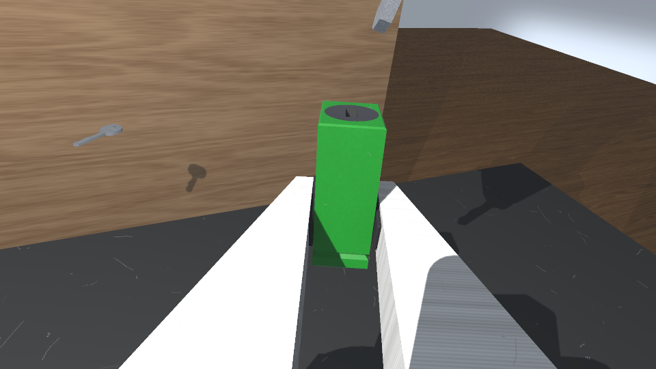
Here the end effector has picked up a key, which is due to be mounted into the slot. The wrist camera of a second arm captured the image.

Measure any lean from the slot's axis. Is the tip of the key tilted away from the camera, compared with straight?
Yes
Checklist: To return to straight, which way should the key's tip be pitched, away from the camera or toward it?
The tip should be pitched 11° toward the camera.
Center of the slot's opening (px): (351, 112)
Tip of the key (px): (377, 30)
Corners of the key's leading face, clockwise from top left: (372, 26), (382, 30), (383, 34), (372, 29)
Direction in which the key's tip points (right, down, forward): [-0.33, 0.70, 0.63]
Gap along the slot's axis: 18 mm
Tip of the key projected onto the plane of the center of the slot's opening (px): (368, 113)
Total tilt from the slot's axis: 21°
